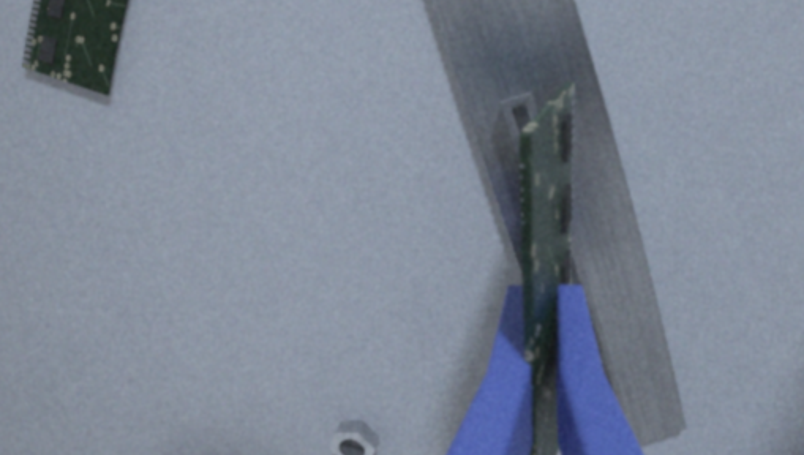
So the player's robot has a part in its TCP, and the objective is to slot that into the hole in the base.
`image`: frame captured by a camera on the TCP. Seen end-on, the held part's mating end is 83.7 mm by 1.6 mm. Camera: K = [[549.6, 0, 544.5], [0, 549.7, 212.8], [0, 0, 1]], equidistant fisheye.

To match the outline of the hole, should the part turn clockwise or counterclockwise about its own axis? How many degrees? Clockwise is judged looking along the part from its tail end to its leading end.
counterclockwise, 17°
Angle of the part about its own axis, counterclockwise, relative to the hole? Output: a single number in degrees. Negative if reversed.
-17
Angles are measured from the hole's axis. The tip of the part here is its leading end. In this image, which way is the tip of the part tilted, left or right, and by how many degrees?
Right, 15 degrees
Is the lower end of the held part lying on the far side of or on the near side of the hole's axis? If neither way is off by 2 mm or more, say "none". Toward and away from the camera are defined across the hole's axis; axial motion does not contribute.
near side
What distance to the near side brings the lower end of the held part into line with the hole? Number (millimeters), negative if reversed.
-5.6
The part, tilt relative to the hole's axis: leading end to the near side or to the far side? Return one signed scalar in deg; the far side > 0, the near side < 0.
-4
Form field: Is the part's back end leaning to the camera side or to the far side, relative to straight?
The back end leans 4° to the far side.
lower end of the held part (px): (568, 266)
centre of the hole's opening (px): (571, 277)
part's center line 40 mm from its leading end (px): (534, 380)
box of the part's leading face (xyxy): [562, 90, 574, 398]
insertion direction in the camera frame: [-0.06, -0.26, 0.96]
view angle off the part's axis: 29°
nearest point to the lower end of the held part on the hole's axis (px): (574, 288)
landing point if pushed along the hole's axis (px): (565, 256)
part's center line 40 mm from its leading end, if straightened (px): (593, 353)
